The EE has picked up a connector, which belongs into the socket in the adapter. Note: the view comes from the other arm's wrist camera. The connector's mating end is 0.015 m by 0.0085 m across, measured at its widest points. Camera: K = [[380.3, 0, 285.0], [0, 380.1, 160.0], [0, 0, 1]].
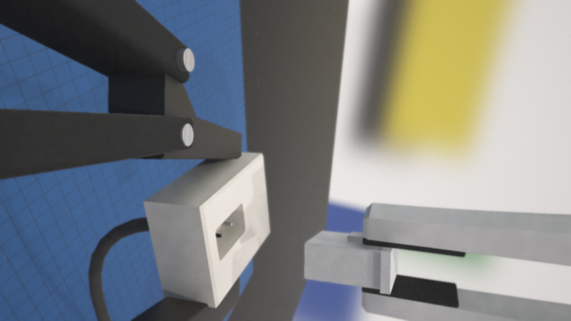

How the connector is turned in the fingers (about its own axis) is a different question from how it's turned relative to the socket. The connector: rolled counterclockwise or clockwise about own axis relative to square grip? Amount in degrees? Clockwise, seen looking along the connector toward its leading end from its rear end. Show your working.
Across its leading end, its midline runs from (312, 269) to (313, 236)
Square in the fingers, that would run from (314, 267) to (311, 238)
So it's rolled about 19° clockwise
=> clockwise, 19 degrees
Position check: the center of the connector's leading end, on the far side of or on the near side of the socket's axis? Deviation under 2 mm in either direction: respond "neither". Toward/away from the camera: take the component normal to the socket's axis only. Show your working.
Leading end at (313, 253), socket at (231, 230)
Gap along the axis ≈ 21.6 mm
Pushed straight in, it lands at (234, 242)
Its miss has a component of 5.0 px to the far side
Scale that way ≈ 1.65 px/mm
Offset = 5.0 / 1.65 = 3.0 mm
=> far side
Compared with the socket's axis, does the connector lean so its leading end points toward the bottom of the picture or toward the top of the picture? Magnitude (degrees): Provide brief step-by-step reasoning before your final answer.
Leading end at (313, 253)
10 mm back along its center line: (353, 257)
If it were straight, that would be at (353, 258)
The difference has a component of 0.9 px toward the top of the picture
At about 4.29 px/mm, that's 0.9 / 4.29 = 0.2 mm
Its rear end leans asin(0.2 / 10) = 1° that way, so its leading end points toward the bottom of the picture
=> down, 1 degree
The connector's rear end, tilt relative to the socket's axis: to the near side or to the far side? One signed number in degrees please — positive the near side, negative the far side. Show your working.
Leading end at (313, 253)
10 mm back along its center line: (353, 257)
If it were straight, that would be at (353, 258)
The difference has a component of 0.3 px to the near side
At about 0.6 px/mm, that's 0.3 / 0.6 = 0.5 mm
Its rear end leans asin(0.5 / 10) = 3° that way, so its leading end points to the far side
=> 3
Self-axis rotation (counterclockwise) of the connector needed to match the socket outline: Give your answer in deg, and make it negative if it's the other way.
19
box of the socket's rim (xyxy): [214, 202, 245, 262]
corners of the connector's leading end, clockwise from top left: (303, 242), (321, 230), (321, 261), (303, 279)
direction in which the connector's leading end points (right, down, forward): [-0.93, -0.02, 0.37]
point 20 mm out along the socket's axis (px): (305, 240)
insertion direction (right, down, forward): [-0.94, -0.05, 0.33]
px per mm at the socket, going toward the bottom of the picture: 3.9
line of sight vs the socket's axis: 64 degrees
